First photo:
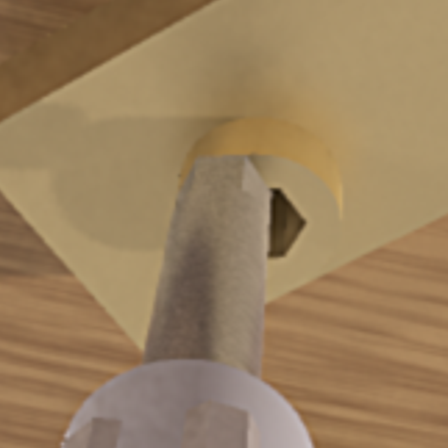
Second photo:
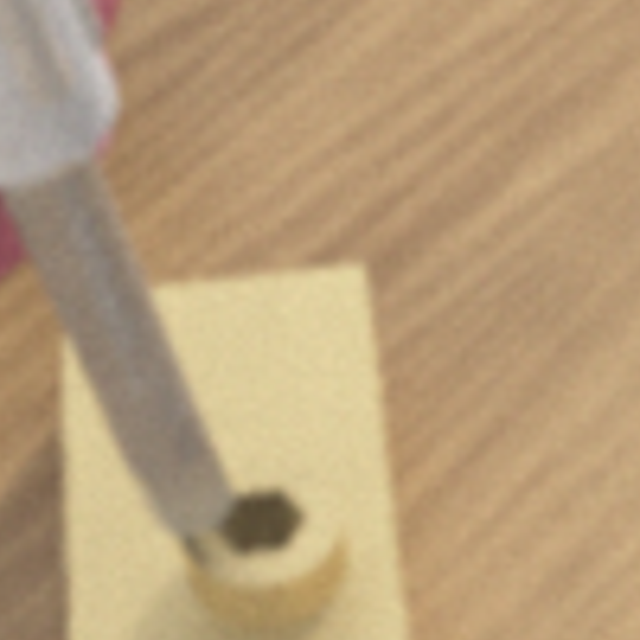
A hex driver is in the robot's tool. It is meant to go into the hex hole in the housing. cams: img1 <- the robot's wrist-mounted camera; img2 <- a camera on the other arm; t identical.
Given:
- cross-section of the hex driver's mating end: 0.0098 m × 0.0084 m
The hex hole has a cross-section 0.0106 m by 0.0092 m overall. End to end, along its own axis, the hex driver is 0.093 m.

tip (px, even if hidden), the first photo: (224, 191)
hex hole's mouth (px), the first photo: (257, 224)
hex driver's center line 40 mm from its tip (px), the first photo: (200, 379)
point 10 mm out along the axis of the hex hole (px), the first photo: (253, 280)
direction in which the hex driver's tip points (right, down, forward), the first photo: [0.00, -0.33, 0.94]
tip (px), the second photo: (194, 511)
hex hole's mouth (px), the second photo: (260, 521)
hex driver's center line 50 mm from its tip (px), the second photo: (38, 152)
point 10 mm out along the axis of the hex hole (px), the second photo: (249, 462)
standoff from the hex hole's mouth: 2.5 mm
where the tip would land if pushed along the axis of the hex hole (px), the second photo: (197, 526)
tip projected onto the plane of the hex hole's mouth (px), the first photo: (225, 177)

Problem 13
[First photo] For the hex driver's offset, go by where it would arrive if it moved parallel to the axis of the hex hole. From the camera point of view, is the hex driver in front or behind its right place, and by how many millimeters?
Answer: In front, 5.6 mm

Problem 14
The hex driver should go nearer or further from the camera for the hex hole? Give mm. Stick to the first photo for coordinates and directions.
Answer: Further, 5.6 mm.

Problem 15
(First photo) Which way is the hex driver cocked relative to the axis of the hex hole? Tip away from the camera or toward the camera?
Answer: away

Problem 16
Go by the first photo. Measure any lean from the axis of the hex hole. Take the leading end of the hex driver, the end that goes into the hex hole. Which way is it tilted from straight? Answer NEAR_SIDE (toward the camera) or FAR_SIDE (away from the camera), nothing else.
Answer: FAR_SIDE

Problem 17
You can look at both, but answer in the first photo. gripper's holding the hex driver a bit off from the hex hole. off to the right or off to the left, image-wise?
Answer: to the left

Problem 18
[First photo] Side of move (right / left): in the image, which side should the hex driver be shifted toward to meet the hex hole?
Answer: Right

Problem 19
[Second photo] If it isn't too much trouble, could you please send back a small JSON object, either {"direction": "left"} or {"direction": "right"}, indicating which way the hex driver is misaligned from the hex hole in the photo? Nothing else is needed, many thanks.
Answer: {"direction": "left"}
